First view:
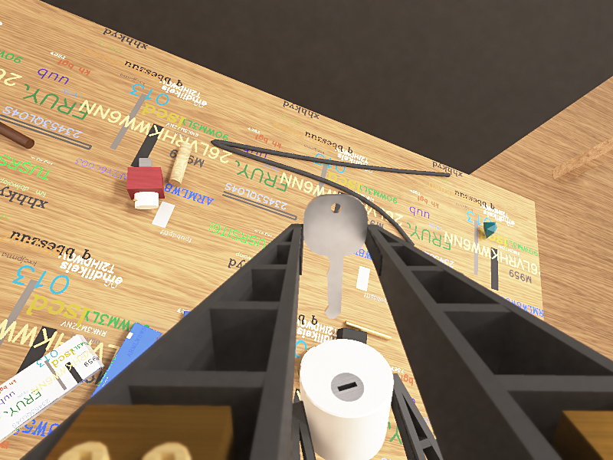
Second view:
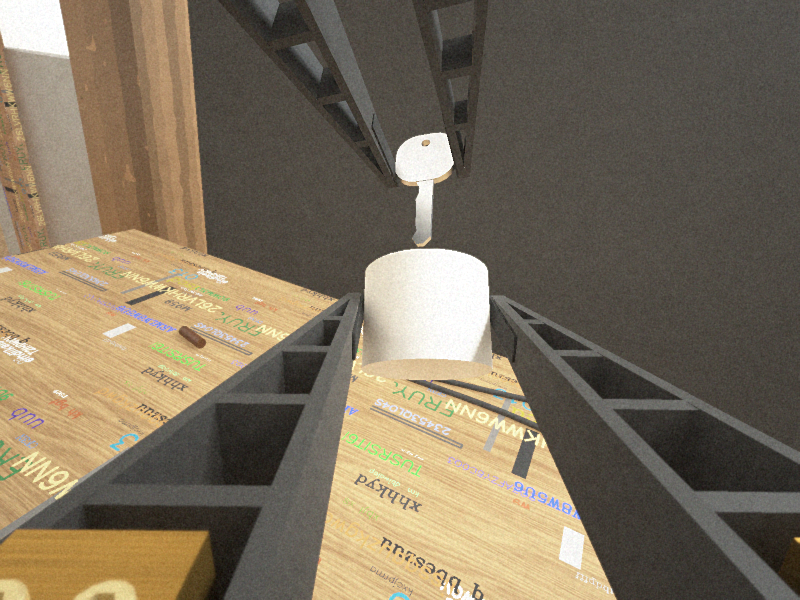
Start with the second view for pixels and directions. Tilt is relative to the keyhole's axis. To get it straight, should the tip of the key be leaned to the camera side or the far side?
Lean it 7° to the far side.
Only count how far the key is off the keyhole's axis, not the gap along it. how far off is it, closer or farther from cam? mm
farther, 22 mm
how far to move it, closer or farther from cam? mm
closer, 22 mm
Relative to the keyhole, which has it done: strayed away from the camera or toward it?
away
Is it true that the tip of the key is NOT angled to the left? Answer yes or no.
no
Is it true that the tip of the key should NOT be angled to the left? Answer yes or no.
yes
